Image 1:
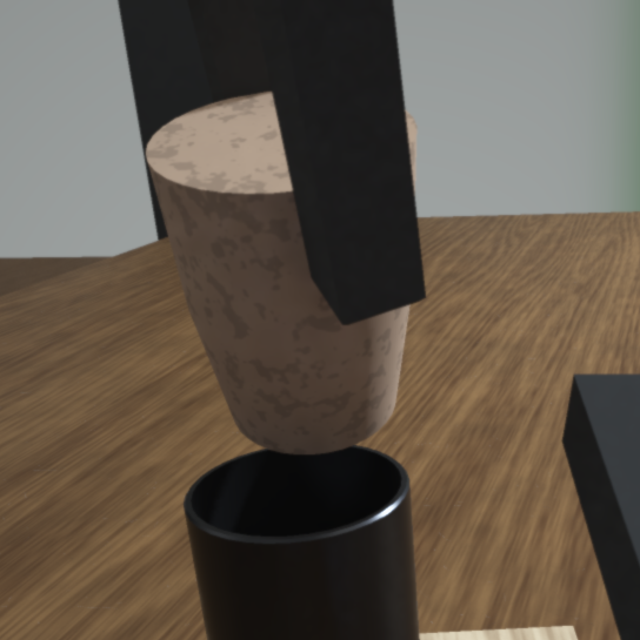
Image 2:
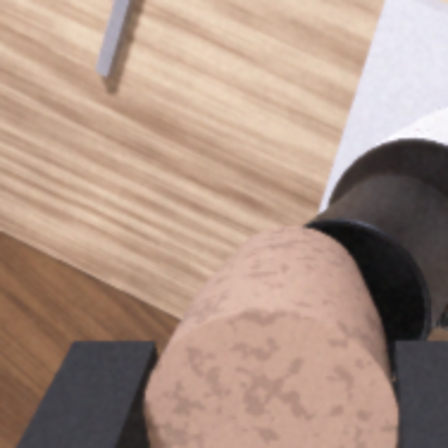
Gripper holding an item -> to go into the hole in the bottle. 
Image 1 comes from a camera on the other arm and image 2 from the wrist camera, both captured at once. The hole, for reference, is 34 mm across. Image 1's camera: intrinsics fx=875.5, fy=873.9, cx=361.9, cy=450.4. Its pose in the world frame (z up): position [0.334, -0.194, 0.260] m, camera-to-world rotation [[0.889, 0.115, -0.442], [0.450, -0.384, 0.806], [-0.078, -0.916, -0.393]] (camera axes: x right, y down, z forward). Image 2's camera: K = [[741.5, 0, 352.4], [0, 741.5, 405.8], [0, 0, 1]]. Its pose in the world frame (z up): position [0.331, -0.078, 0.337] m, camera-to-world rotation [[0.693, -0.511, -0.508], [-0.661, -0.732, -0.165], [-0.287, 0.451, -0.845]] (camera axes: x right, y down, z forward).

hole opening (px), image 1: (296, 485)
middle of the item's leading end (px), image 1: (314, 401)
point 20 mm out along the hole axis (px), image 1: (282, 367)
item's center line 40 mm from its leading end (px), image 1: (285, 166)
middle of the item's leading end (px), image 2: (293, 294)
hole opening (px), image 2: (343, 308)
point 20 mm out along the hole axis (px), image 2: (311, 345)
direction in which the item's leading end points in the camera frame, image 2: [0.00, -0.55, 0.84]
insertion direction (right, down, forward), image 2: [0.29, -0.45, 0.85]
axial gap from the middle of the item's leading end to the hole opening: 11 mm
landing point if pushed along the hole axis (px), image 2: (312, 276)
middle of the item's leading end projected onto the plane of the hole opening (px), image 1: (320, 463)
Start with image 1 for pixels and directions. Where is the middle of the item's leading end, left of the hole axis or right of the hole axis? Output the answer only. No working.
right
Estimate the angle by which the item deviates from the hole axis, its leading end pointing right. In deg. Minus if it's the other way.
1
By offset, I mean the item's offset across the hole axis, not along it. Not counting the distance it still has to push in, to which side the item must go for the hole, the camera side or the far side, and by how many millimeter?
To the camera side, 8 mm.
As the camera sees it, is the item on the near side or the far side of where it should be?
the far side
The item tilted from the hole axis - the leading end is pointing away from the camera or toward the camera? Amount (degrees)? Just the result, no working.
away, 17°
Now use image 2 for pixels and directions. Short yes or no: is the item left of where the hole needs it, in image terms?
Yes
